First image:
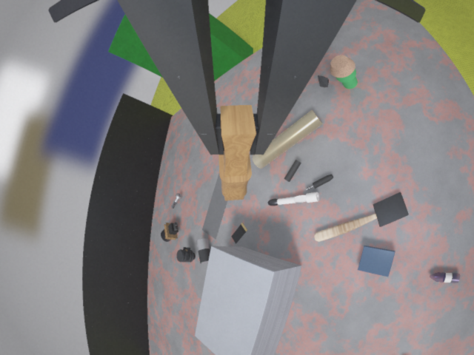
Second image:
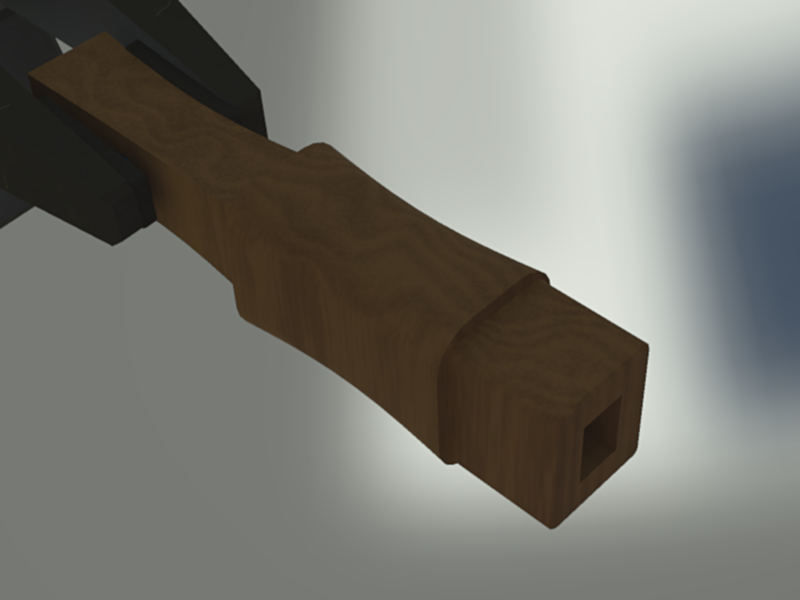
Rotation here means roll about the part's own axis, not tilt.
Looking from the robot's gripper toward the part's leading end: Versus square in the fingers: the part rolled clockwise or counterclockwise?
Counterclockwise
